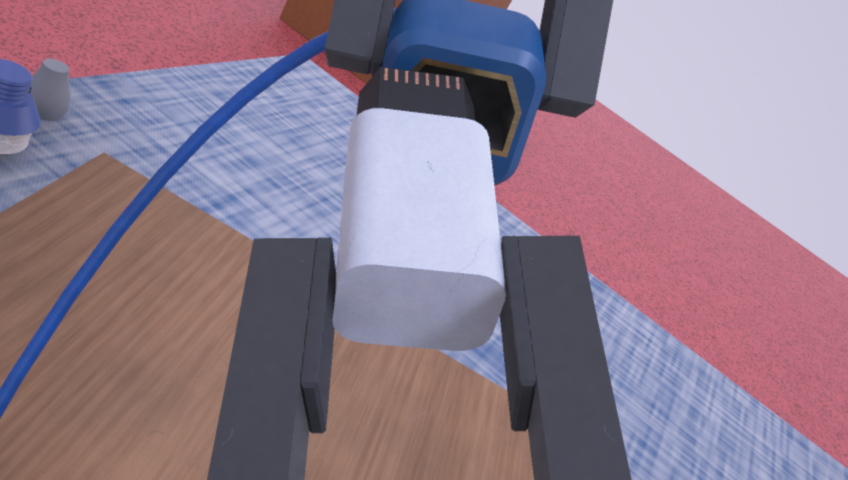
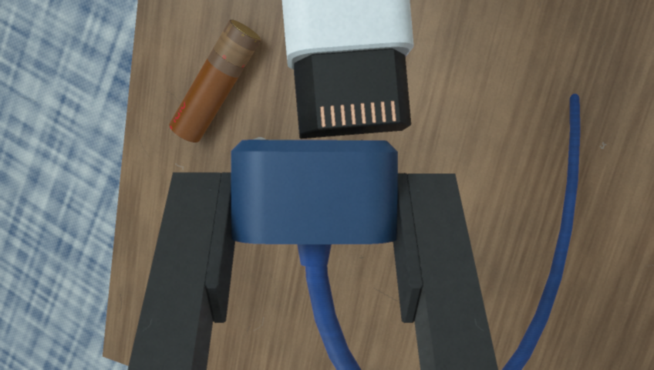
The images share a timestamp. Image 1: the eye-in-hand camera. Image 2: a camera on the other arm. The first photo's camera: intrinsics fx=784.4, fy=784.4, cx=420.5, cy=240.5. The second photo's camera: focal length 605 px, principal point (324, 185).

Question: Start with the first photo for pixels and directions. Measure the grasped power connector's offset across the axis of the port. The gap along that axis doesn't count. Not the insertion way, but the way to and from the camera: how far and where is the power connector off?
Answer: 1 mm too close to the camera
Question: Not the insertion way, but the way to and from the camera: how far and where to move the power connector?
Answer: 1 mm farther from the camera
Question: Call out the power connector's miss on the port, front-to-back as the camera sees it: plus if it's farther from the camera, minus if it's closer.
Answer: -1 mm
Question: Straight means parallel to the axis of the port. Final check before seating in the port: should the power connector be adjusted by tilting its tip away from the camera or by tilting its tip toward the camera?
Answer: It should be adjusted by tilting its tip 5° away from the camera.
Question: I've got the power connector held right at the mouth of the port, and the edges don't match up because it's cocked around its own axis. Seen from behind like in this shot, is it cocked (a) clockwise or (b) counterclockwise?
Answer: b
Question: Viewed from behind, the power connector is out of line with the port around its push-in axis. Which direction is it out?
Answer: Counterclockwise
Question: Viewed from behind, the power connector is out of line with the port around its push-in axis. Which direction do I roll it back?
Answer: Clockwise
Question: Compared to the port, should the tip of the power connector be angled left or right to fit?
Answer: Right.
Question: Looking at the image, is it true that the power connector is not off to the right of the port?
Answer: Yes
